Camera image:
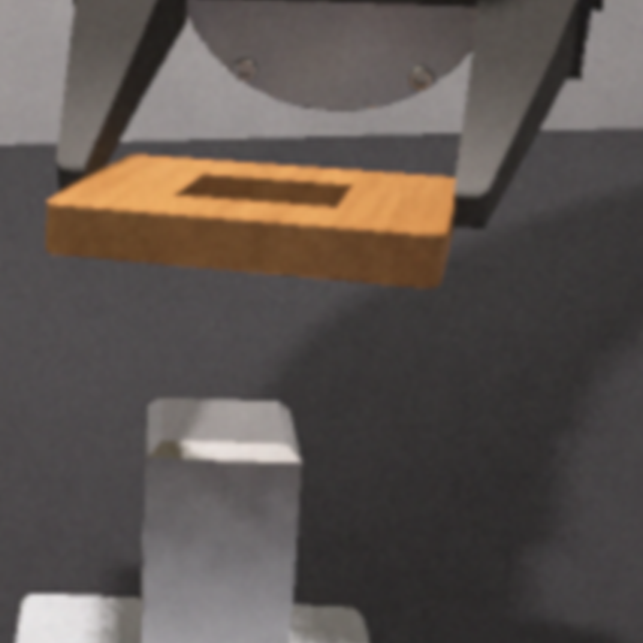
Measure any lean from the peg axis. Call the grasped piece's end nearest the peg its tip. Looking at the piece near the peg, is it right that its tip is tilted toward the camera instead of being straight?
Yes

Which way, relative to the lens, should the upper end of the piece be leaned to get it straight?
Toward the lens

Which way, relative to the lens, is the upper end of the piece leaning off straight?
Away from the lens

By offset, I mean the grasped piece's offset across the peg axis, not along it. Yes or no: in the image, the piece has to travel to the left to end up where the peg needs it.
Yes

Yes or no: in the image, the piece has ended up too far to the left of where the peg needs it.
No
